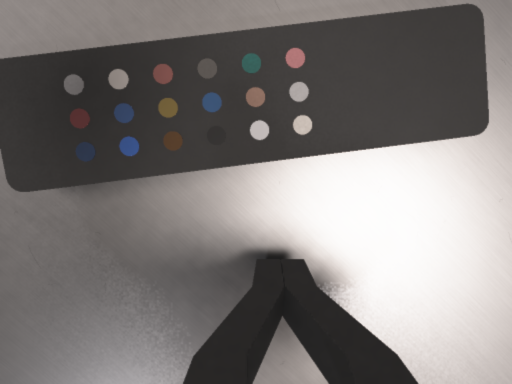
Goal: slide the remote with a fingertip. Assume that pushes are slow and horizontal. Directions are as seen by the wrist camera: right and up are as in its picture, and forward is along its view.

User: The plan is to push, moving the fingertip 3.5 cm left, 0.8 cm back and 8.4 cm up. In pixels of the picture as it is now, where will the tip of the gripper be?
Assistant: (192, 66)

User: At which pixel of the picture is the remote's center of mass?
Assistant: (244, 103)

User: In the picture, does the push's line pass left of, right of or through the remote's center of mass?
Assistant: Left of it

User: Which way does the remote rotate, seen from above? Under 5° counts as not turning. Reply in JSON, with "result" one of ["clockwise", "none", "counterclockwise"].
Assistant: {"result": "clockwise"}
